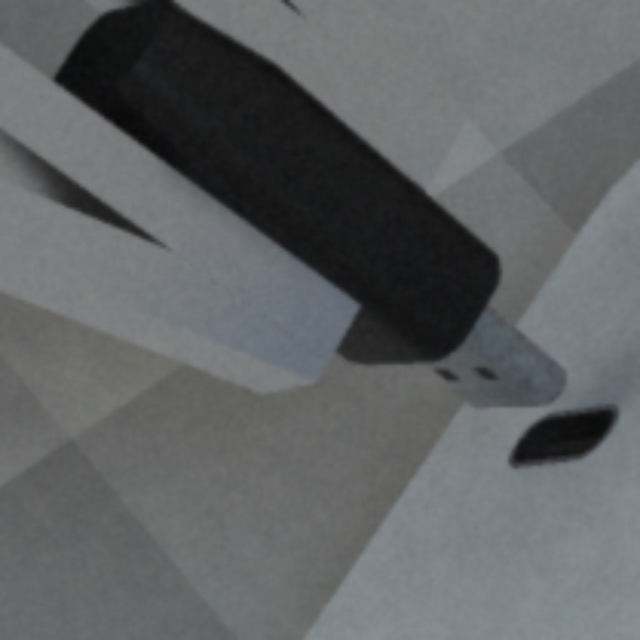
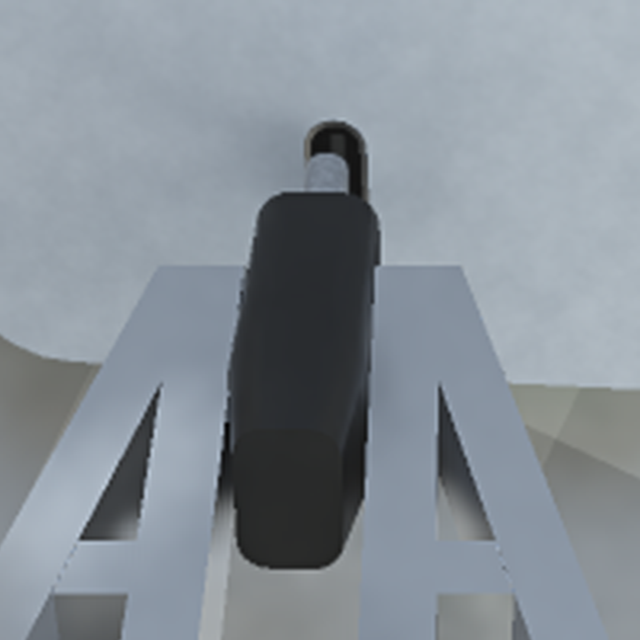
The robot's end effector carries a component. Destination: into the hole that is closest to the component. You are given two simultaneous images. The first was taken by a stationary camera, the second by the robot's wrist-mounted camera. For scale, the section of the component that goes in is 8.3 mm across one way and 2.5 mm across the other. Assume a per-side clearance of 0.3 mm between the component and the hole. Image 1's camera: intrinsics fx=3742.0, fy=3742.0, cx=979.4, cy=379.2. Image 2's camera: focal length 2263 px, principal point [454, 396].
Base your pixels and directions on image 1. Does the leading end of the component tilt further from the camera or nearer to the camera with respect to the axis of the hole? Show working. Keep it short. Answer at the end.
Leading end at [520, 390]
20 mm back along its center line: [247, 162]
If it were straight, that would be at [248, 140]
The difference has a component of 11.4 px nearer to the camera
At about 5.39 px/mm, that's 11.4 / 5.39 = 2.1 mm
Its back end leans asin(2.1 / 20) = 6° that way, so its leading end points further from the camera
Answer: Further
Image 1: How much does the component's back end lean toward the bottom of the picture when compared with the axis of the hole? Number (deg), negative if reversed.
2
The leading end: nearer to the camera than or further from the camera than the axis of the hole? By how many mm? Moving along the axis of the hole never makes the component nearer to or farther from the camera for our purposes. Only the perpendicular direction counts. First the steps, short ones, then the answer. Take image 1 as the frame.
Image 1: leading end at [520, 390], hole at [563, 436]
Image 2: leading end at [328, 213], hole at [337, 188]
Let g be the gap along the axis, d the offset away from image 1's camera, and s the offset downward in image 1
s ≈ -0.3 mm
In image 1 it looks 3.3 mm out along the axis: 0.93 g + 0.37 d = 3.3
In image 2 it looks 1.6 mm out along the axis: 0.55 g + 0.82 d + 0.13 s = 1.6
Solving: g = 3.8 mm, d = -0.5 mm
Answer: Nearer, 0.5 mm
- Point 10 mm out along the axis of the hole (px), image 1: [433, 316]
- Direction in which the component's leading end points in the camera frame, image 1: [0.62, 0.58, 0.53]
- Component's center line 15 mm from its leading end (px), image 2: [310, 346]
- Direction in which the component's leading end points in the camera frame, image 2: [0.02, -0.55, 0.84]
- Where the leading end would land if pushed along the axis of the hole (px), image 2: [337, 179]
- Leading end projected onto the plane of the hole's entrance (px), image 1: [570, 436]
